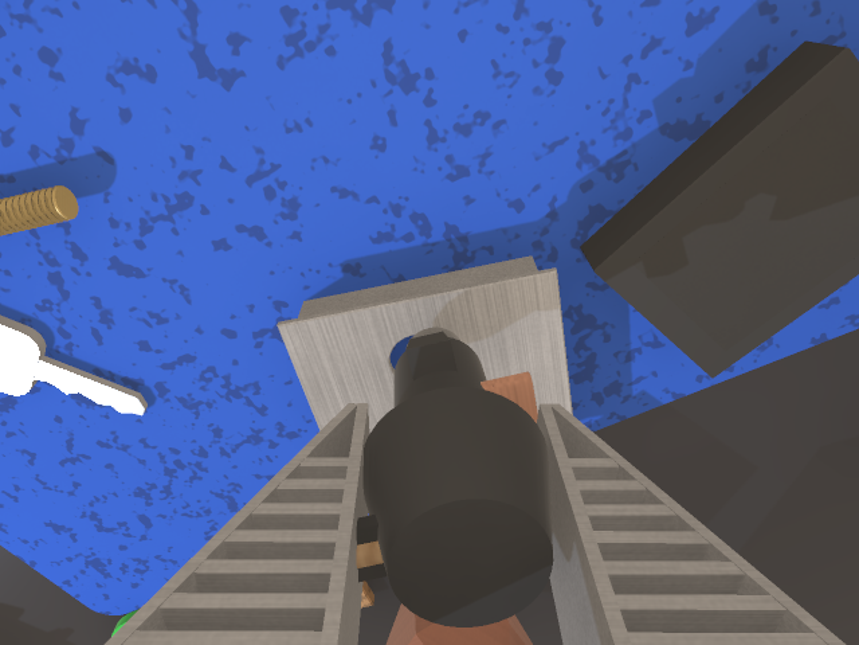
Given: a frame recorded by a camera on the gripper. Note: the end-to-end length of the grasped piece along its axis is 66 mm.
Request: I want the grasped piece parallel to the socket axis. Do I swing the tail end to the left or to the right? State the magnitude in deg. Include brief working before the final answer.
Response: Tip at (433, 349)
50 mm back along its center line: (456, 485)
If it were straight, that would be at (441, 523)
The difference has a component of 16.0 px to the right
At about 6.37 px/mm, that's 16.0 / 6.37 = 2.5 mm
Its tail end leans asin(2.5 / 50) = 3° that way, so its tip points to the left
Answer: 3° left

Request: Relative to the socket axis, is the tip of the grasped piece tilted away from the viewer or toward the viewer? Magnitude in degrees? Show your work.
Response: If it were straight, the grasped piece would be seen about 34° from end-on
It's seen about 25° from end-on
Its tail end leans 34 - 25 = 9° toward the viewer, so its tip points away from the viewer
Answer: 9° away

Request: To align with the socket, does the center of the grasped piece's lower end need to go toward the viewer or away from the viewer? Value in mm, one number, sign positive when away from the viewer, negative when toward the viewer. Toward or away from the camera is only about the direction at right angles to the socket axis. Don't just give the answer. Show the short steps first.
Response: Tip at (433, 349), socket at (420, 361)
Gap along the axis ≈ 4.1 mm
Pushed straight in, it lands at (433, 339)
Its miss has a component of 21.2 px toward the viewer
Scale that way ≈ 3.41 px/mm
Offset = 21.2 / 3.41 = 6.2 mm
Answer: 6.2

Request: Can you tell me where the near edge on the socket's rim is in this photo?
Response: (419, 334)

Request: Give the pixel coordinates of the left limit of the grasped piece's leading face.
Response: (411, 350)

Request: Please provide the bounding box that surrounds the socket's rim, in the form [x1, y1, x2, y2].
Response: [389, 335, 451, 385]

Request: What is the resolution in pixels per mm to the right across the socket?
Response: 4.1

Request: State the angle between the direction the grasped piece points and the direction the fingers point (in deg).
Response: 10

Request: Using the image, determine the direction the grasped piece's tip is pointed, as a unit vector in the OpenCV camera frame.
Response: [-0.04, -0.37, 0.93]

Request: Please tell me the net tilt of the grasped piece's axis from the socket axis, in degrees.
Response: 9
